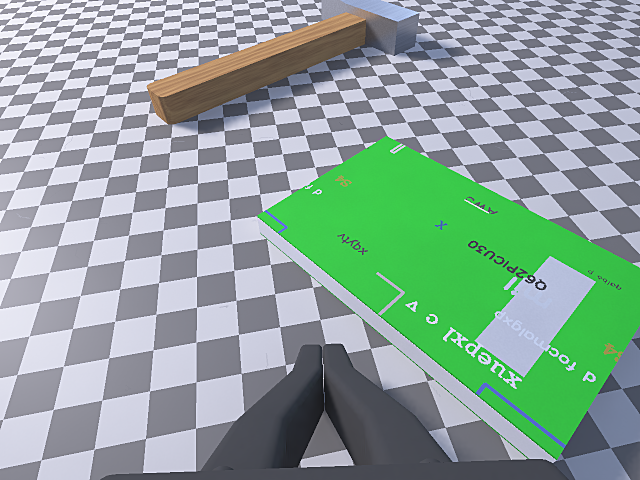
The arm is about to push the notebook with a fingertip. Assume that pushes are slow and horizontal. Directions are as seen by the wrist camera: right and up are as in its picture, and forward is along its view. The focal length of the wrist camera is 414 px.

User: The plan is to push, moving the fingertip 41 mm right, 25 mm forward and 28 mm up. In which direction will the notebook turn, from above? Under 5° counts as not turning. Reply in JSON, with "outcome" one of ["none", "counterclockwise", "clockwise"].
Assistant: {"outcome": "none"}

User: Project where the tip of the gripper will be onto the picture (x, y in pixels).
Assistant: (415, 284)
